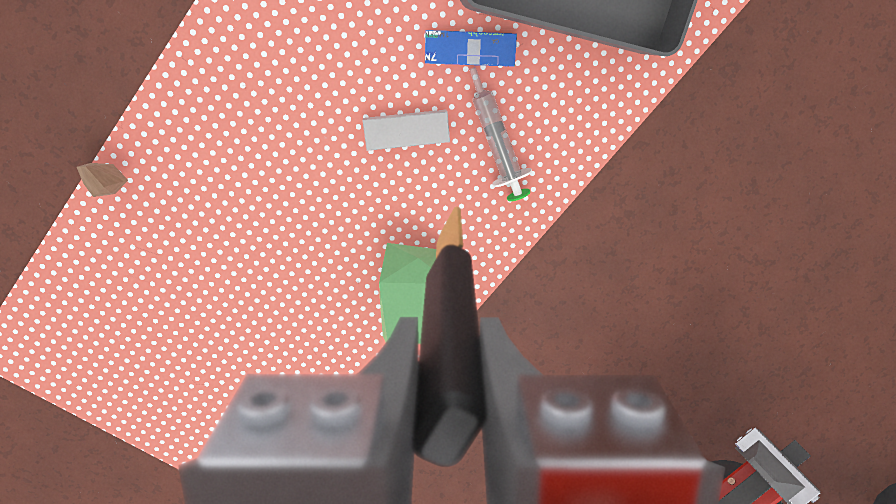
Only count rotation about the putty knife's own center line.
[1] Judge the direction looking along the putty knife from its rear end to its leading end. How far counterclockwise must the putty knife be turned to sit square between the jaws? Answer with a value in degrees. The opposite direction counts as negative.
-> 28
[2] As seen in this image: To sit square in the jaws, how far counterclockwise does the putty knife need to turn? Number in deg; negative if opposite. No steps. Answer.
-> 28
